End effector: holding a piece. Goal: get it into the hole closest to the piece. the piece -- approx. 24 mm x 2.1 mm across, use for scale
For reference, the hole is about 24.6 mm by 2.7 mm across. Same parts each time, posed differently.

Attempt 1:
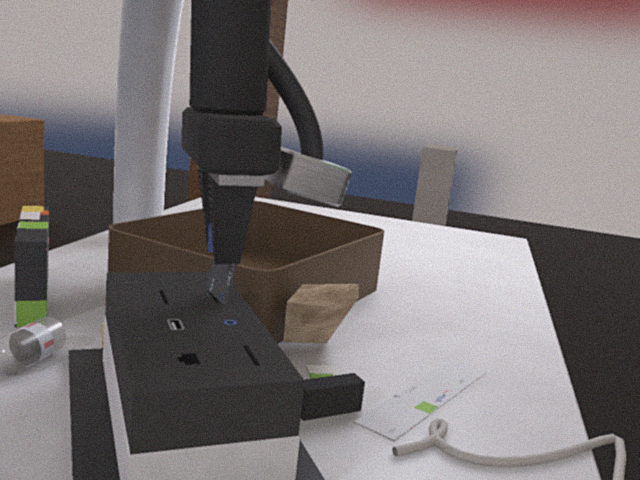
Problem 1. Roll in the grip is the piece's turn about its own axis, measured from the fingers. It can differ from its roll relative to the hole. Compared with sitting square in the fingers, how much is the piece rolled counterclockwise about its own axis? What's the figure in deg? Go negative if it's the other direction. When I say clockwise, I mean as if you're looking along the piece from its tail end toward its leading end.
20
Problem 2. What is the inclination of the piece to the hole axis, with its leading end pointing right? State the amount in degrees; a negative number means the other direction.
-10
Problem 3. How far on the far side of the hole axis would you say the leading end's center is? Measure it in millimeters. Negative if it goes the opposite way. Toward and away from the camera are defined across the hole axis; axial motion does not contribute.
-5.6
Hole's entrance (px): (213, 295)
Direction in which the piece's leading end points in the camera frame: [-0.28, 0.93, 0.24]
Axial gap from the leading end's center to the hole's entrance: 1.5 mm

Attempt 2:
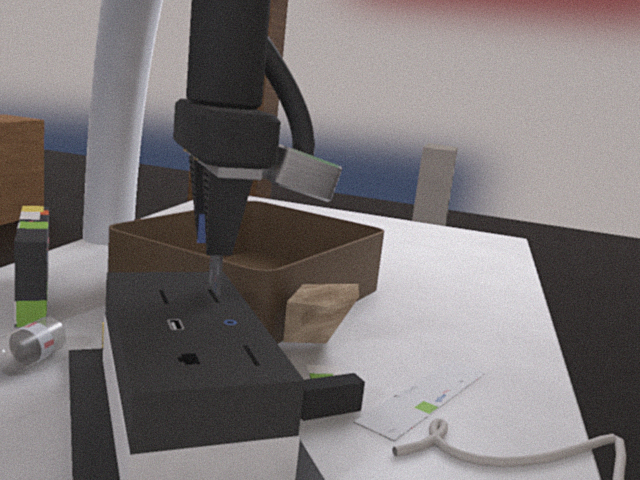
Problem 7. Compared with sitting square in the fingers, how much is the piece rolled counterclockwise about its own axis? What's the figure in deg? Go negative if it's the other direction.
0
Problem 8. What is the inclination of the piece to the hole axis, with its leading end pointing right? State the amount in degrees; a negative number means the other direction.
0
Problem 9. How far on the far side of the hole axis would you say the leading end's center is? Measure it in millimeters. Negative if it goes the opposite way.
0.0
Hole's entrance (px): (213, 295)
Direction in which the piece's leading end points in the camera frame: [-0.11, 0.96, 0.24]
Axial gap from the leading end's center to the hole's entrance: 4.7 mm

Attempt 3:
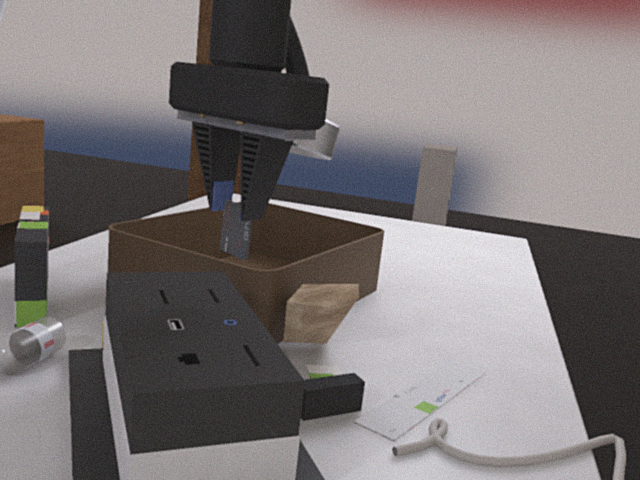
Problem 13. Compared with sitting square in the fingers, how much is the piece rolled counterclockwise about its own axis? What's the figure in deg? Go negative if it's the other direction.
0
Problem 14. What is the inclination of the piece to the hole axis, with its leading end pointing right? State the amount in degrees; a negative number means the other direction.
-2
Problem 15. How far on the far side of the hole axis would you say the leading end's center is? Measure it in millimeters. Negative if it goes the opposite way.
2.0
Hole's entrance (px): (213, 295)
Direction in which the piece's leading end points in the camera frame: [-0.14, 0.95, 0.26]
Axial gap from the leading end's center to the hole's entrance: 26.6 mm

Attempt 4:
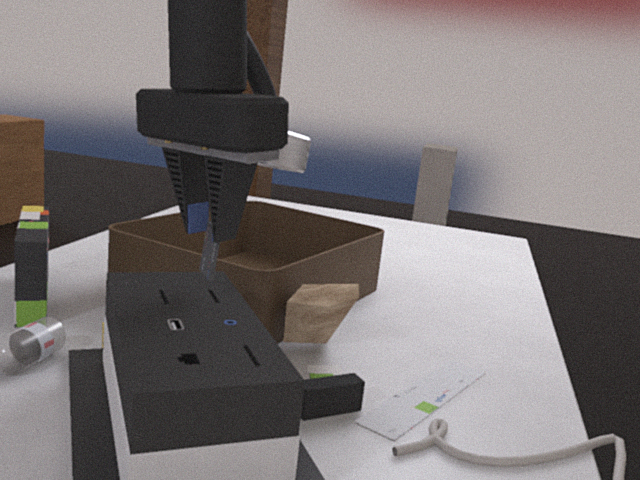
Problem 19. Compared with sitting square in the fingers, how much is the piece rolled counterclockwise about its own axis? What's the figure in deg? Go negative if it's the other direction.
-21
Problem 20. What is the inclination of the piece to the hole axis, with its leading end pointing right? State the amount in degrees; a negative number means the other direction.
-5
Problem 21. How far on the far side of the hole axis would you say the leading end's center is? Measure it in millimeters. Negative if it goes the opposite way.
4.2
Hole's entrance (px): (213, 295)
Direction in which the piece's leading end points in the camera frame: [-0.20, 0.96, 0.21]
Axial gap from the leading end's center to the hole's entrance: 11.4 mm
